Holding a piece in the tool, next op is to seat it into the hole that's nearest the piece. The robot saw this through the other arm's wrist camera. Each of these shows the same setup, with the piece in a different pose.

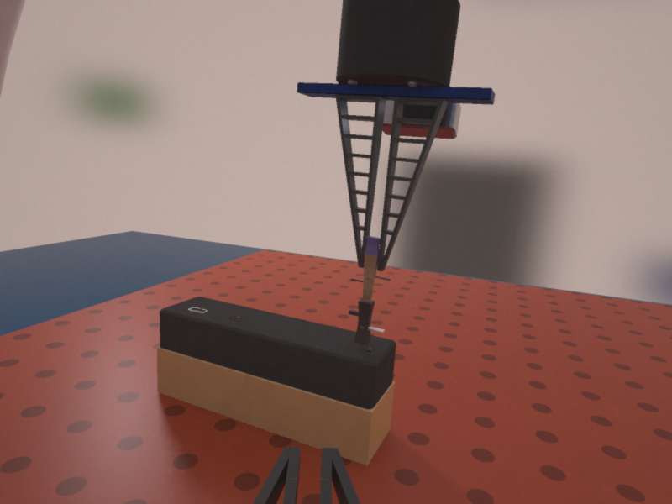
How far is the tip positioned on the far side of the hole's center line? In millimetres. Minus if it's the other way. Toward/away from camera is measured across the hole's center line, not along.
1.0
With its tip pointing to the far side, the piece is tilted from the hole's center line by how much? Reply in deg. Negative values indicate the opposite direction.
1

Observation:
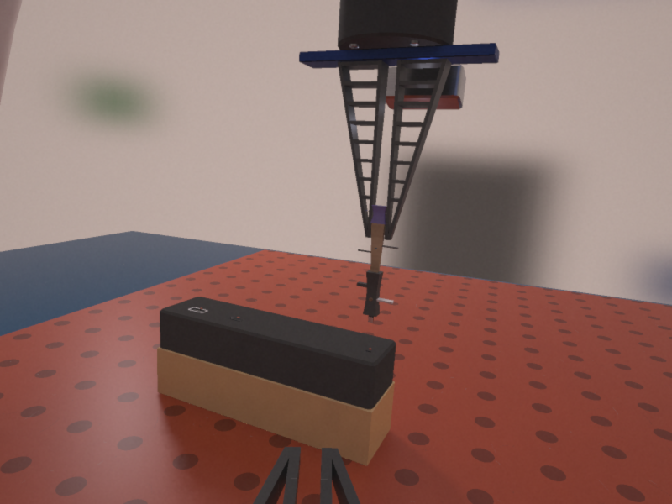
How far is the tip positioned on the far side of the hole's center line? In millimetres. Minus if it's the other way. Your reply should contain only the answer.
0.0
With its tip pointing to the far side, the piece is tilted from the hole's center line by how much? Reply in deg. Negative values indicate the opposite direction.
0

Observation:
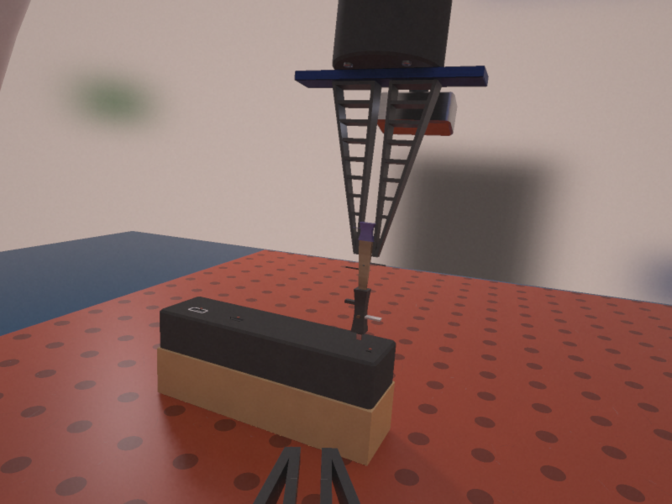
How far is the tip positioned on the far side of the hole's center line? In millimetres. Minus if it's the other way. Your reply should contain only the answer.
-5.2
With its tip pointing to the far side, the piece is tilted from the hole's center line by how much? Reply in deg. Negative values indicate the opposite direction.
0

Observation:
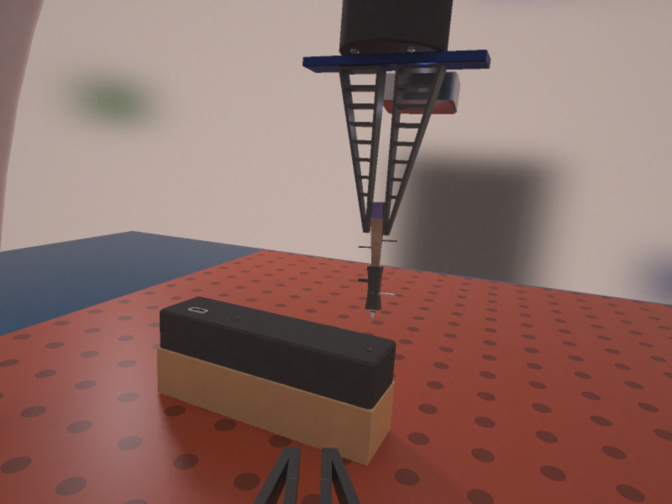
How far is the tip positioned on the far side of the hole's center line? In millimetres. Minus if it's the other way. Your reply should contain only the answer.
3.7
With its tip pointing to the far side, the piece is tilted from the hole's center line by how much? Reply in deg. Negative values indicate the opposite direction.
-10

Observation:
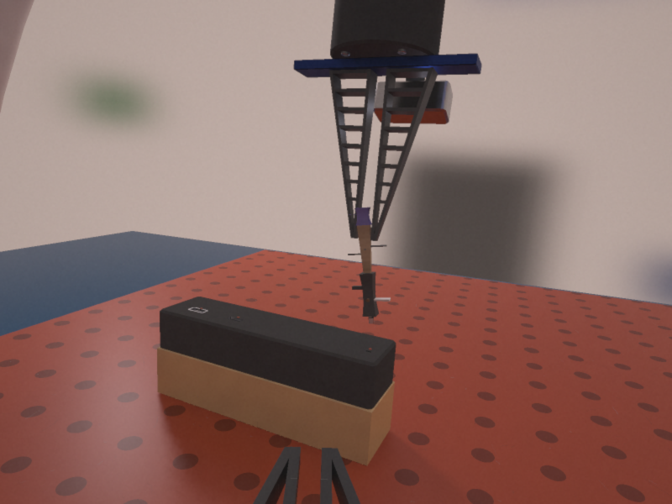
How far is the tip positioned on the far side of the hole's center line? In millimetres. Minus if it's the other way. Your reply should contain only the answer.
1.9
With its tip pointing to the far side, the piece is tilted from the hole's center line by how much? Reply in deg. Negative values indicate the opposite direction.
-3

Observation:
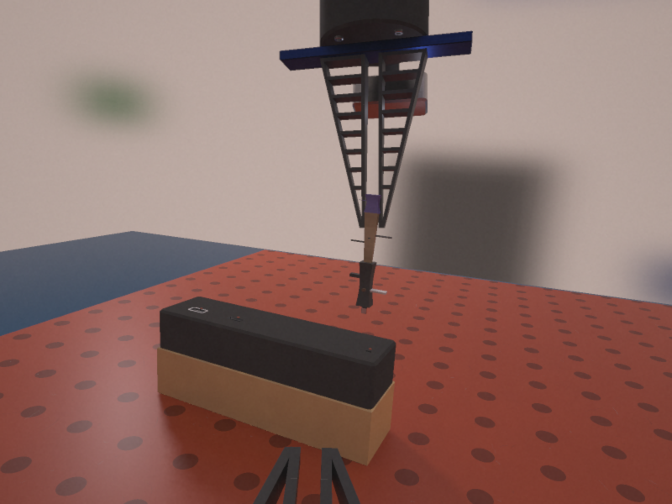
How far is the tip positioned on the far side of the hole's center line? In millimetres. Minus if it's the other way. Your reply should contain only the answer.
-3.9
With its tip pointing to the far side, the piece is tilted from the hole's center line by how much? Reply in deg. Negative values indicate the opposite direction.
0

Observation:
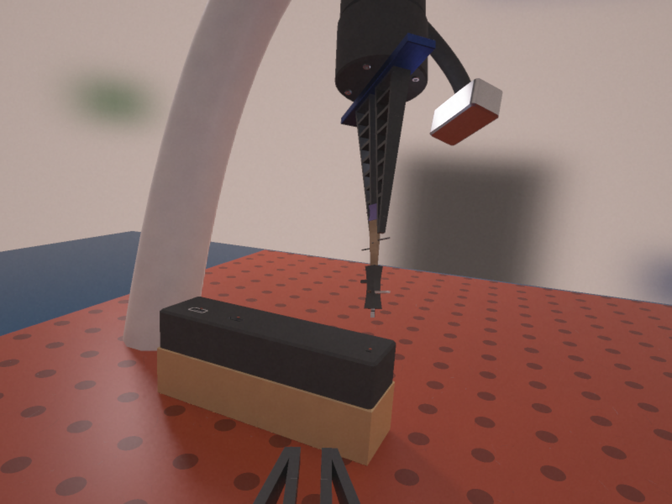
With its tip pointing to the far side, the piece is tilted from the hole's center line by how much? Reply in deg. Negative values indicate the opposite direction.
-22
